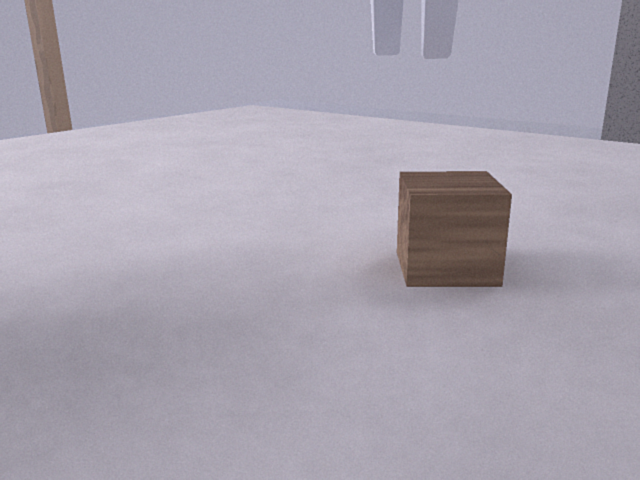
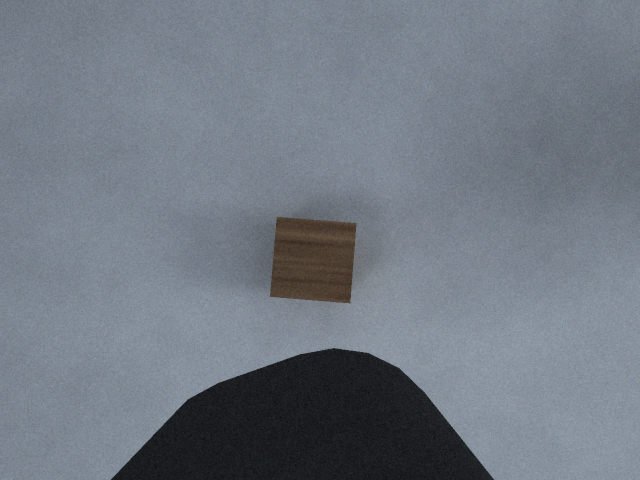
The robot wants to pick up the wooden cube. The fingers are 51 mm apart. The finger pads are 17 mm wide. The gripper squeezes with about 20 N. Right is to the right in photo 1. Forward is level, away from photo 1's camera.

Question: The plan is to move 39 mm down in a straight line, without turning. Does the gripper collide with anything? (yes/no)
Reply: no
